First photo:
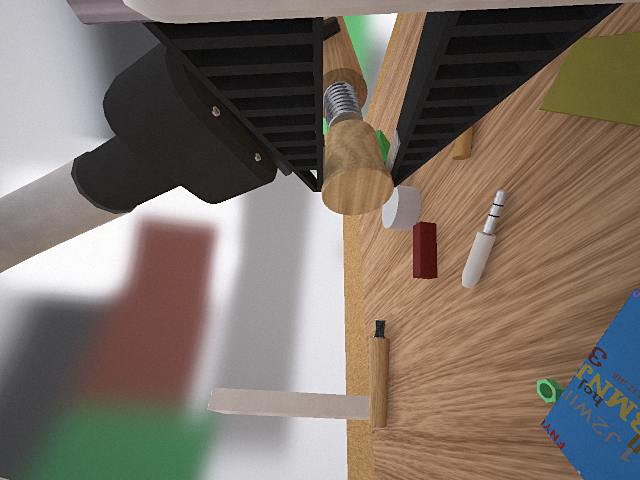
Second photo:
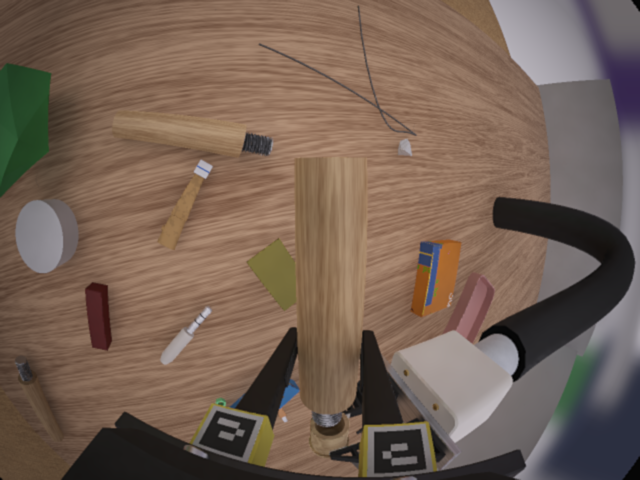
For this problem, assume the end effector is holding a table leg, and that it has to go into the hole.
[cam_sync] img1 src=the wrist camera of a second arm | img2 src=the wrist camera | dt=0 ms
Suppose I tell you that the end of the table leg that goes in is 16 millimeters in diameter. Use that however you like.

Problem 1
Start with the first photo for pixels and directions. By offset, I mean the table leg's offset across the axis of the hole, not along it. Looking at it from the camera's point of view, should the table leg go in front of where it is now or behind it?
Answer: front

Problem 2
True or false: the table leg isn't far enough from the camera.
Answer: False

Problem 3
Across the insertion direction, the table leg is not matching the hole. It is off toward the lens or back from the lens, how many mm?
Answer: Back from the lens, 1.7 mm.
